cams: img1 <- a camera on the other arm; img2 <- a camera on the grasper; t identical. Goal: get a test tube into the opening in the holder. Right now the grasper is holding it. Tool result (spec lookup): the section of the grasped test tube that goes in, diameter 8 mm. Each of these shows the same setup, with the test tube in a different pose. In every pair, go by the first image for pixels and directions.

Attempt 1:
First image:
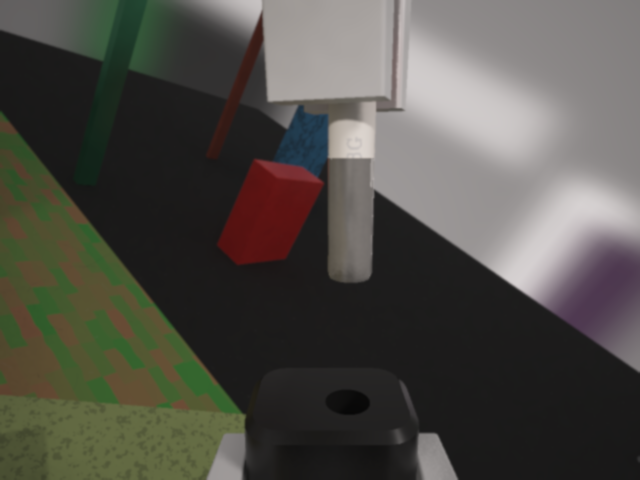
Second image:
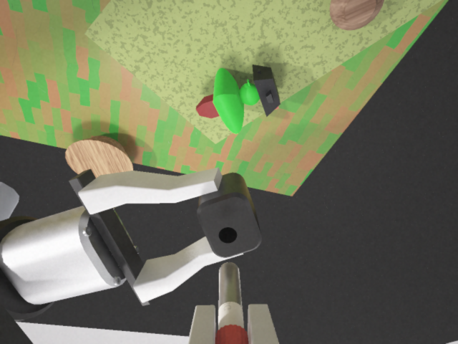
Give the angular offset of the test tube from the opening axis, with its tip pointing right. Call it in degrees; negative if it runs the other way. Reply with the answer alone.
0.0

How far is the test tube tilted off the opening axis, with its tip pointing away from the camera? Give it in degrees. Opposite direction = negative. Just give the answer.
0.0

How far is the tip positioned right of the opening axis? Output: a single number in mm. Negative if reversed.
0.0
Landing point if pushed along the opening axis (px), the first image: [347, 401]
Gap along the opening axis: 25.9 mm

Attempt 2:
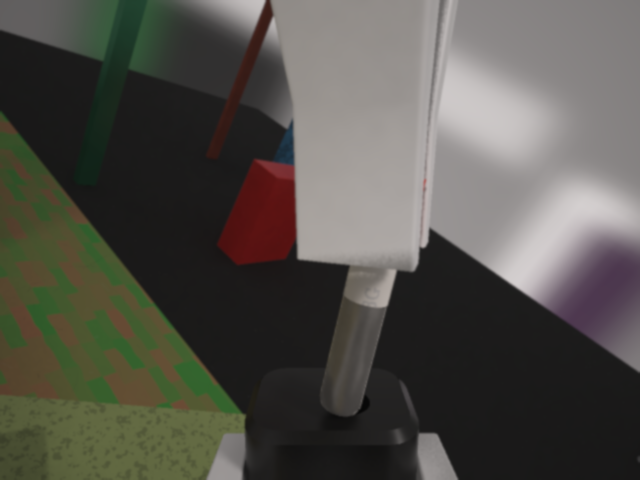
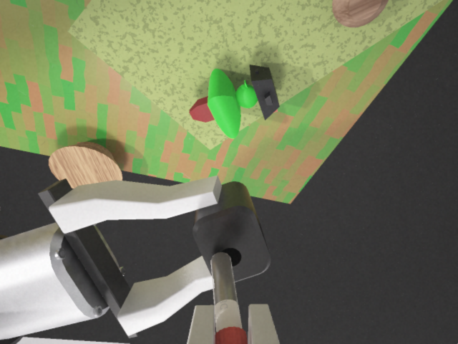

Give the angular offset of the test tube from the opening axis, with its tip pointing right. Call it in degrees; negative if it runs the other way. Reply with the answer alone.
-12.1

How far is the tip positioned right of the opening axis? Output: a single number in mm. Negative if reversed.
-1.7
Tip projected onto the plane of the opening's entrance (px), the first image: [339, 412]
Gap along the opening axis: 1.7 mm

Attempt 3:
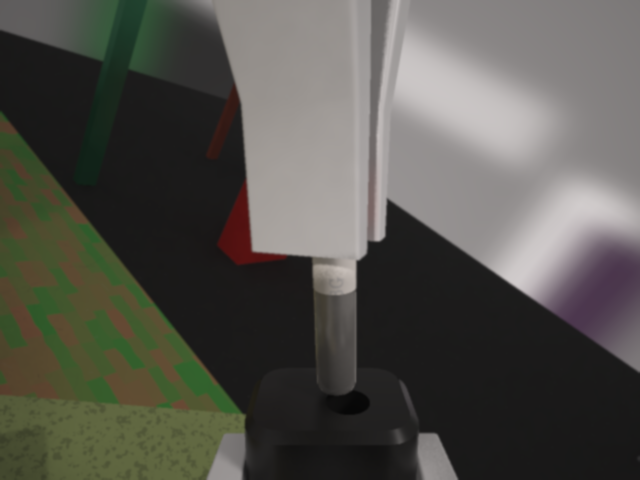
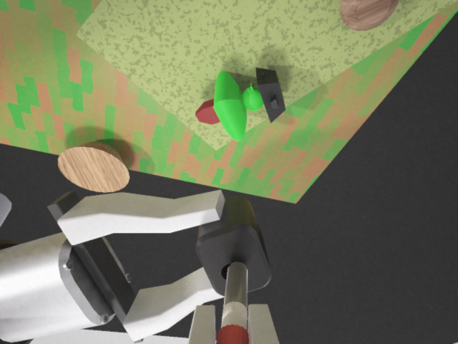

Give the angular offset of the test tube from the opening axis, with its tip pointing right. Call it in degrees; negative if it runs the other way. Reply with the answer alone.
1.2

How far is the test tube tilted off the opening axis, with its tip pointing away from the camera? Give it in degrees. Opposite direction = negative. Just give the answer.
5.0

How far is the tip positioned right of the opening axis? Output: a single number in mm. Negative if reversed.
-2.3
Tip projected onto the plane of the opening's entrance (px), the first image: [336, 392]
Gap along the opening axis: 2.0 mm

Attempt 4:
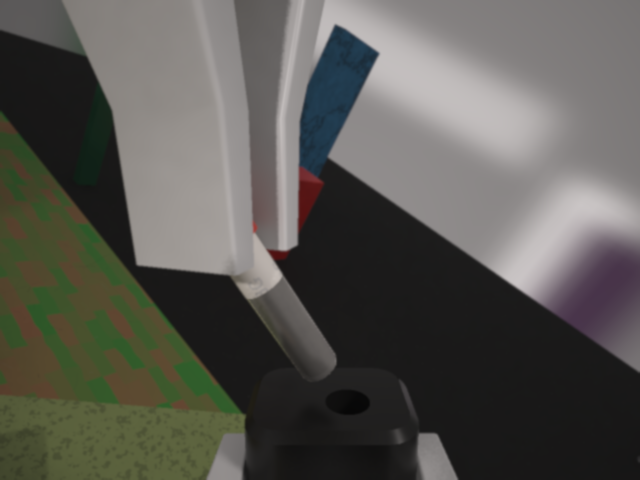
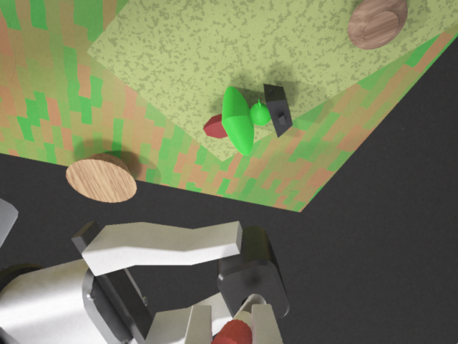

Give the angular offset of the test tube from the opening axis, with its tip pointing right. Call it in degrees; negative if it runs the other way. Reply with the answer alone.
29.3

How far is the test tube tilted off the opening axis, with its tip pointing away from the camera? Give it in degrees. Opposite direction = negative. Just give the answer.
10.0

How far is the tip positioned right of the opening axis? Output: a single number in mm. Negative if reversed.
-5.5
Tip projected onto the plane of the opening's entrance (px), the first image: [320, 392]
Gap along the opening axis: 5.5 mm

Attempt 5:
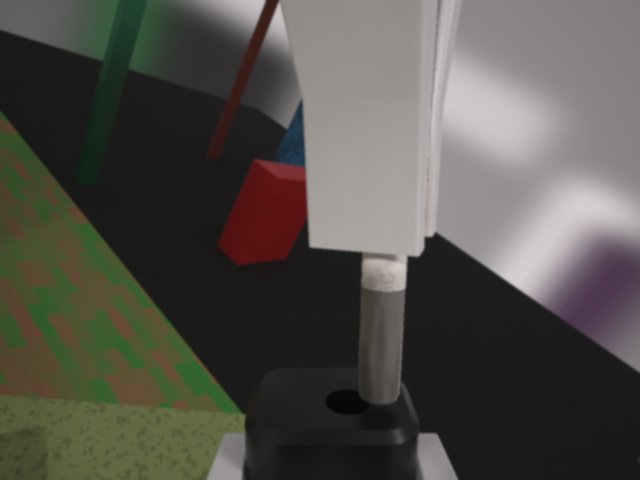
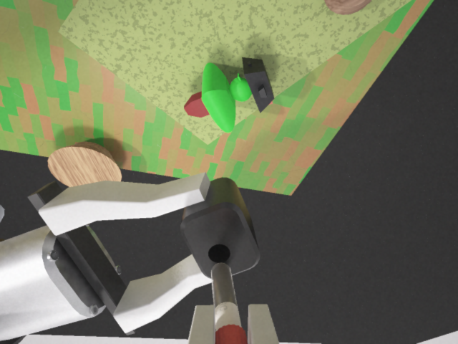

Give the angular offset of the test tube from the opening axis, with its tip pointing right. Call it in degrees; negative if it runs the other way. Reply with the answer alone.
-0.8

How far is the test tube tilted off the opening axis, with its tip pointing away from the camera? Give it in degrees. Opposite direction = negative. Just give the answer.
-3.6

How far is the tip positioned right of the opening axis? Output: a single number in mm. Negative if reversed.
6.0
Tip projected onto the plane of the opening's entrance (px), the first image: [377, 407]
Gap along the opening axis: 2.6 mm
